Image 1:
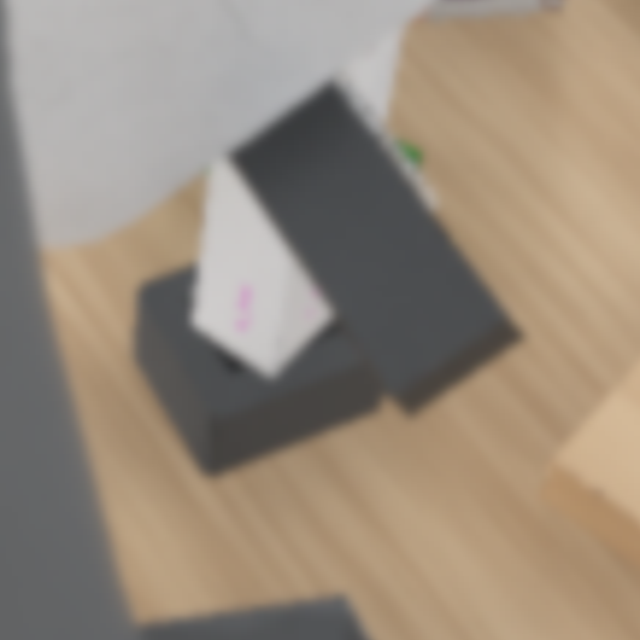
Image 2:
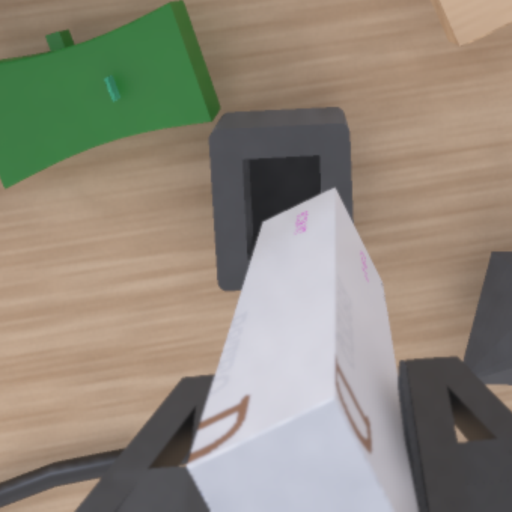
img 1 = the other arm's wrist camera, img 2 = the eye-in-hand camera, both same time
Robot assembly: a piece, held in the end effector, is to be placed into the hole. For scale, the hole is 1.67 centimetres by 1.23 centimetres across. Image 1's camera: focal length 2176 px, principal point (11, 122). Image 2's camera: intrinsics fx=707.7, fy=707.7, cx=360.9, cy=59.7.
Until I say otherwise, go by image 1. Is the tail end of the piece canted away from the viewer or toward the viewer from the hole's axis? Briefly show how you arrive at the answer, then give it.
If it were straight, the piece would be seen about 36° from end-on
It's seen about 38° from end-on
Its tail end leans 38 - 36 = 2° away from the viewer, so its leading end points toward the viewer
So: Away
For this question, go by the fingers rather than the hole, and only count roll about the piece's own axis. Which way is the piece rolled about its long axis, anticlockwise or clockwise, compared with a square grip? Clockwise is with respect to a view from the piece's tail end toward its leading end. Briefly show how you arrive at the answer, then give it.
Across its leading end, its midline runs from (234, 286) to (312, 336)
Square in the fingers, that would run from (249, 277) to (297, 346)
So it's rolled about 24° anticlockwise
So: Anticlockwise
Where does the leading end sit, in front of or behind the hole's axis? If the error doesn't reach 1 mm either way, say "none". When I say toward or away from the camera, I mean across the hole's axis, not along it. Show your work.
Image 1: leading end at (273, 311), hole at (266, 315)
Image 2: leading end at (323, 252), hole at (283, 207)
Let g be the gap along the axis, d the offset away from image 1's camera, and s the offset to the right in image 1
s ≈ 0.7 mm
In image 1 it looks 0.6 mm out along the axis: 0.58 g + 0.81 d = 0.6
In image 2 it looks 5.9 mm out along the axis: 0.31 g - 0.46 d - 0.83 s = 5.9
Solving: g = 10.7 mm, d = -6.9 mm
So: In front
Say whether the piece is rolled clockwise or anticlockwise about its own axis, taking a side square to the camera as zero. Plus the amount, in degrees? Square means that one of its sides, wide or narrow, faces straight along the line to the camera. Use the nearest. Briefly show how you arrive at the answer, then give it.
Across its leading end, its midline runs from (234, 286) to (312, 336)
Square to the camera, that would run from (225, 303) to (321, 318)
So it's rolled about 30° clockwise
So: 30° clockwise
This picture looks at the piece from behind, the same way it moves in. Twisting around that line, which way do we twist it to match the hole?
Clockwise.
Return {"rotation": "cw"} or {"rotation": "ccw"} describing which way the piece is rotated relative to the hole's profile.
{"rotation": "ccw"}
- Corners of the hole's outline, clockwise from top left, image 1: (185, 301), (299, 258), (347, 329), (231, 374)
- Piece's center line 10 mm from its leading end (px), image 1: (280, 259)
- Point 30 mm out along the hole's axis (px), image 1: (291, 168)
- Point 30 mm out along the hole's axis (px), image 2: (276, 287)
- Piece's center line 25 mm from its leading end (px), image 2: (319, 334)
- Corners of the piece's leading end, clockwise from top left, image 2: (263, 221), (335, 187), (382, 281), (311, 315)
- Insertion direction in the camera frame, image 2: [-0.08, -0.11, 0.99]
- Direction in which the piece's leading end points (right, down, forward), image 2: [-0.04, -0.10, 0.99]
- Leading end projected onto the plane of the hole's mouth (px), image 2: (321, 226)
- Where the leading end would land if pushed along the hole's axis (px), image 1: (264, 360)
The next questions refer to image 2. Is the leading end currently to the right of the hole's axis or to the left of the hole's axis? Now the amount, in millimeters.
6.2 mm right
